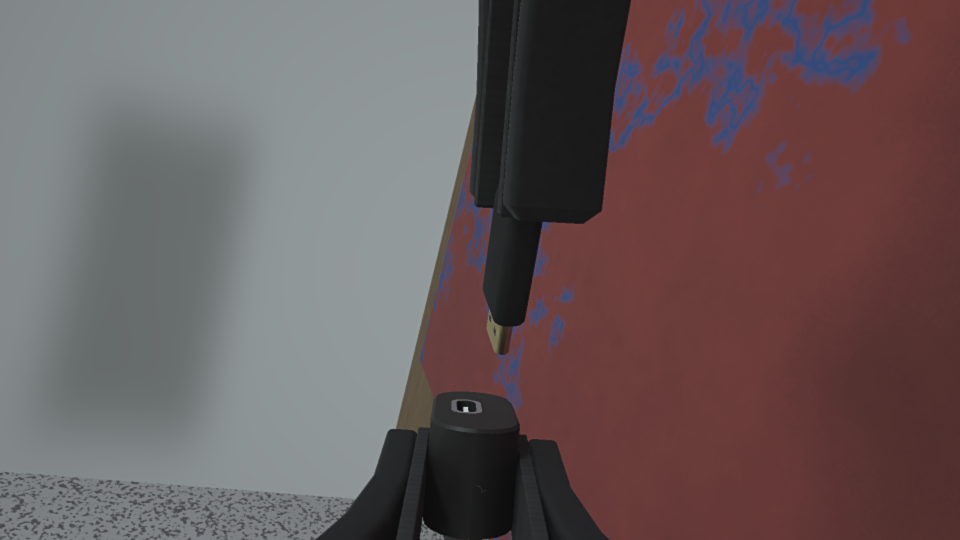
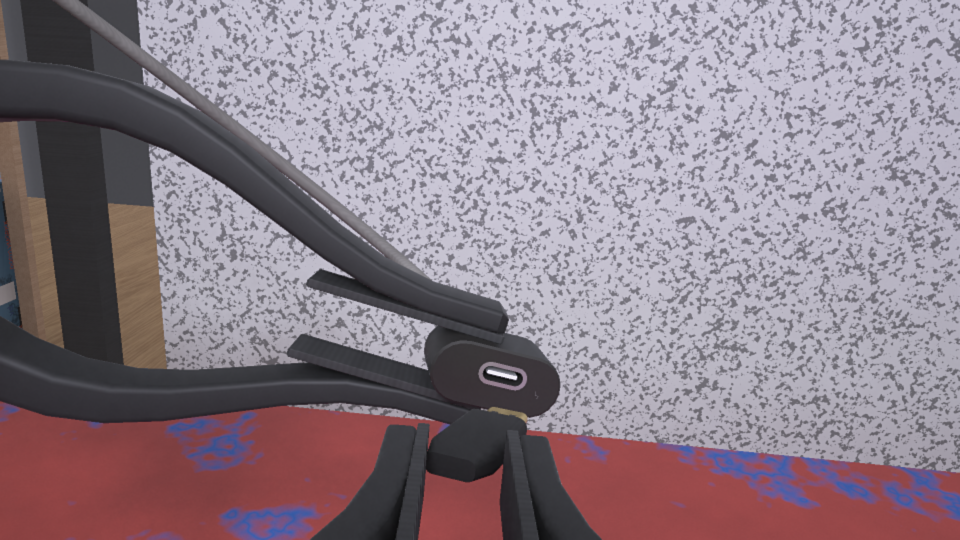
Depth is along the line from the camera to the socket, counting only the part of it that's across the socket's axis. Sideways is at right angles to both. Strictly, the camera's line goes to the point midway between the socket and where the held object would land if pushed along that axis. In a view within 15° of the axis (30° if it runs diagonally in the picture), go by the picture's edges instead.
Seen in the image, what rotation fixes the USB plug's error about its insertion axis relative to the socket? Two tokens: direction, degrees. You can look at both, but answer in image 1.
clockwise 11.8
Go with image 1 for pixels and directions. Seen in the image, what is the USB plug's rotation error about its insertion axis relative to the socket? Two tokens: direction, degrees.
anticlockwise 11.8
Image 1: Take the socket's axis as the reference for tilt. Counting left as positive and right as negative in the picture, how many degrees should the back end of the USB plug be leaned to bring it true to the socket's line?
3.2°
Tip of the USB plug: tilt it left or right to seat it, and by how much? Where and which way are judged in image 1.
Right by 3.2°
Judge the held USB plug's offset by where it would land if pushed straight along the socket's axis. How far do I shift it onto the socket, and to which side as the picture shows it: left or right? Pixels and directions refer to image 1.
4.3 mm to the left
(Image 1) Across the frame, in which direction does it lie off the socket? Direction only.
right
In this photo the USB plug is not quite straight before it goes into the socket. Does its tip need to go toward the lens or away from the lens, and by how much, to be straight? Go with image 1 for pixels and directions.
Toward the lens, 29.9°
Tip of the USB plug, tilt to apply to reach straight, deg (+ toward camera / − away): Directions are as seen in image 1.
29.9°
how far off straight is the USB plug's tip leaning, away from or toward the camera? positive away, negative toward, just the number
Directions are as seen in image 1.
+29.9°
